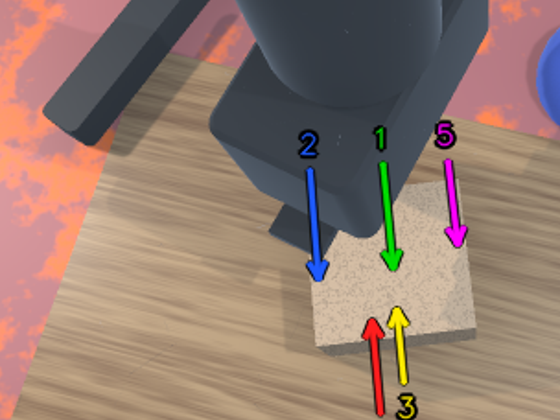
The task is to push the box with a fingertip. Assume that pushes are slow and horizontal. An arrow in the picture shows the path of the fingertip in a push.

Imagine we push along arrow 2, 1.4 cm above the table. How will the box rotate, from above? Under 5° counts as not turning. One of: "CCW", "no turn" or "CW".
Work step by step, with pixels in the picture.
The push goes from (309, 170) to (318, 278).
In the picture, it goes mostly down.
The center of mass is at (392, 269).
The push's line passes left of the center of mass.
Pushing down, left of the center of mass, turns it counterclockwise.
Answer: CCW
